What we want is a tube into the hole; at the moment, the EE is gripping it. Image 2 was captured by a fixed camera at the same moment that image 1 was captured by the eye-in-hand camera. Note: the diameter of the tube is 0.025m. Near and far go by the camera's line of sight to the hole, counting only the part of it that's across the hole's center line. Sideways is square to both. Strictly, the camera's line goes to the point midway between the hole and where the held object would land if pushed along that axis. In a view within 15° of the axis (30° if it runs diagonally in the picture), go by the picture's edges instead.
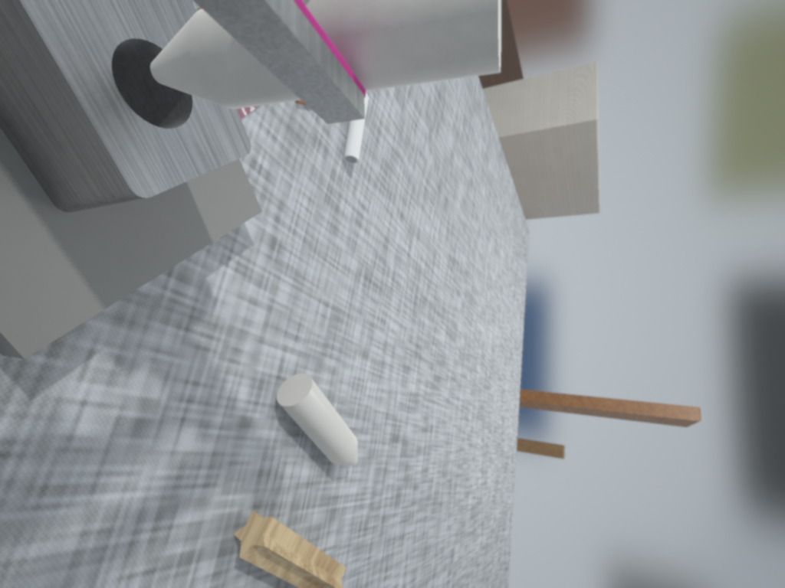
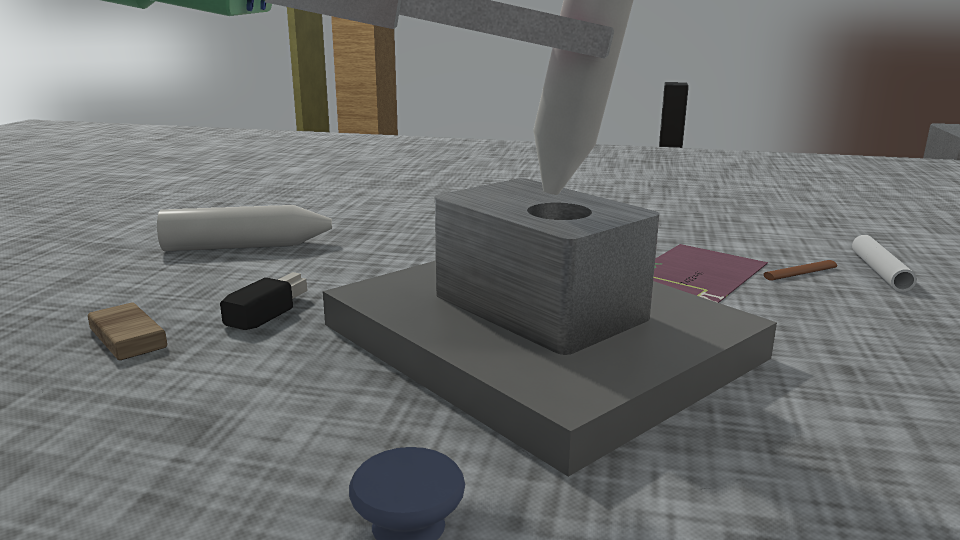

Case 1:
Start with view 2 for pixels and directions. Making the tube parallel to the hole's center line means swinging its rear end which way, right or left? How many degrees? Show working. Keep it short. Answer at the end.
Tip at [550, 192]
50 mm back along its center line: [582, 66]
If it were straight, that would be at [555, 63]
The difference has a component of 26.3 px right
At about 2.66 px/mm, that's 26.3 / 2.66 = 9.9 mm
Its rear end leans asin(9.9 / 50) = 11° that way, so its tip points left
Answer: Left, 11°
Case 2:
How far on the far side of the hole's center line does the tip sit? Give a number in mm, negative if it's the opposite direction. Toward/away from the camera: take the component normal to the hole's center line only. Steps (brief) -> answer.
View 2: tip at [550, 192], hole at [559, 211]
View 1: tip at [159, 72], hole at [155, 85]
Let g be the gap along the axis, d the offset away from view 2's camera, and s the offset to the right in view 2
s ≈ -3.7 mm
In view 2 it looks 7.3 mm out along the axis: 0.96 g + 0.27 d = 7.3
In view 1 it looks -2.6 mm across the axis (down is positive): -0.58 d + 0.81 s = -2.6
Solving: g = 7.8 mm, d = -0.7 mm
Answer: -0.7
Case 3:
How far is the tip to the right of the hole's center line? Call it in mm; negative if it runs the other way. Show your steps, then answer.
Tip at [550, 192], hole at [559, 211]
Gap along the axis ≈ 7.8 mm
Pushed straight in, it lands at [550, 211]
Its miss has a component of 9.3 px left
Scale that way ≈ 2.48 px/mm
Offset = 9.3 / 2.48 = 3.8 mm
Answer: -3.8
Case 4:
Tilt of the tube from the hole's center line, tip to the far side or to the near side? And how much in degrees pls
Near side, 2°
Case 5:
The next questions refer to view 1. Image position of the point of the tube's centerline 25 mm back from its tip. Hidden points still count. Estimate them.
[229, 60]
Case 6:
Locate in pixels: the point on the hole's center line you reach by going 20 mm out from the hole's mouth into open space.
[197, 68]
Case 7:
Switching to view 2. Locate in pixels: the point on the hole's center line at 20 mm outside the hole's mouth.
[561, 162]
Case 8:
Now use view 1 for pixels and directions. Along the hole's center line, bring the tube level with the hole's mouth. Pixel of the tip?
[143, 79]
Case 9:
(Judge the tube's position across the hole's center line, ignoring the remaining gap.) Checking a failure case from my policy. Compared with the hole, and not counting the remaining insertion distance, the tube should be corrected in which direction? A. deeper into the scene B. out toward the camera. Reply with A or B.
A
